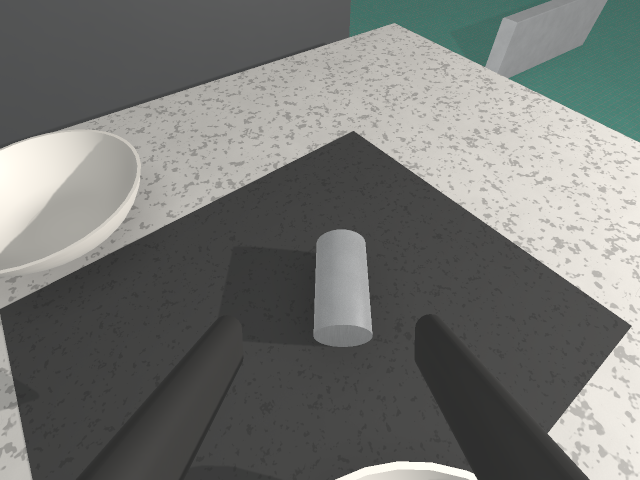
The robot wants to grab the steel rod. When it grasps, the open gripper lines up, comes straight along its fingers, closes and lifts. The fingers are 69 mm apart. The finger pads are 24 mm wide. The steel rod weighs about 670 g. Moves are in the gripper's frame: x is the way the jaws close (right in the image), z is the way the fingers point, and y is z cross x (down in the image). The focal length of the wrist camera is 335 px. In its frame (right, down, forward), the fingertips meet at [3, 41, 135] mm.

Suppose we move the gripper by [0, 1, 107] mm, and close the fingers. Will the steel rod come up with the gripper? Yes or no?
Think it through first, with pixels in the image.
Open fingertips: [279, 278] and [375, 278]
Their height above the table: 23 mm
Way in: clear.
The fingers overlap it by 34 mm from their tips.
Width at the pads: 38 mm
Once gripped, the pads press on it head-on.
Weight: about 670 g
Center of mass: [341, 286]
The pads can hold that.
Answer: Yes

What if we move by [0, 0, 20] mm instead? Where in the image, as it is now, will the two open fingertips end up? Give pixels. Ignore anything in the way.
[253, 324] and [403, 323]

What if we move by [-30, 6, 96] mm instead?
[235, 290] and [334, 290]

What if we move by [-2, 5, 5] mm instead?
[242, 348] and [406, 348]

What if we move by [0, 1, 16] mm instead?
[251, 330] and [405, 329]
